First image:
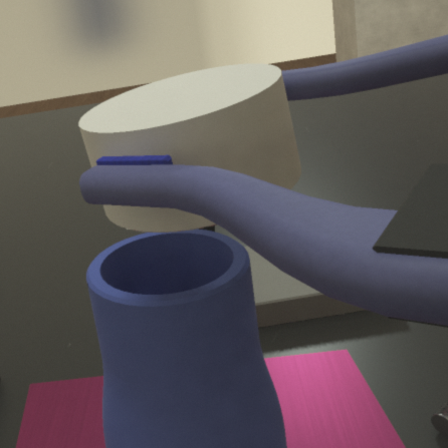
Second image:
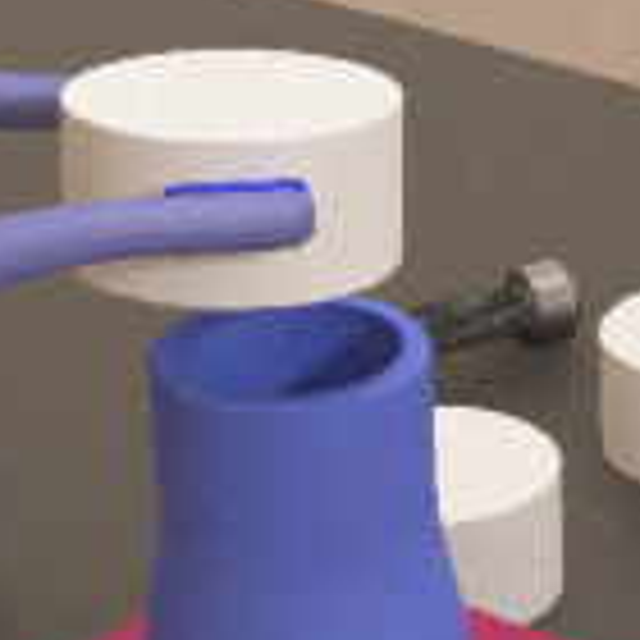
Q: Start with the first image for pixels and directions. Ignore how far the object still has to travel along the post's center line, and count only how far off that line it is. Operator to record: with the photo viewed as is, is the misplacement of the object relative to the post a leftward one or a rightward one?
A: Rightward
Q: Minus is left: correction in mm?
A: -8.2 mm
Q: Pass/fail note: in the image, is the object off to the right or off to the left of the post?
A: Off to the right
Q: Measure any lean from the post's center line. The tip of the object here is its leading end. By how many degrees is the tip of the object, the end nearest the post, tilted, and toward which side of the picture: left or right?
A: 6° to the right
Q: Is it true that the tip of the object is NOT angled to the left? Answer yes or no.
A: yes
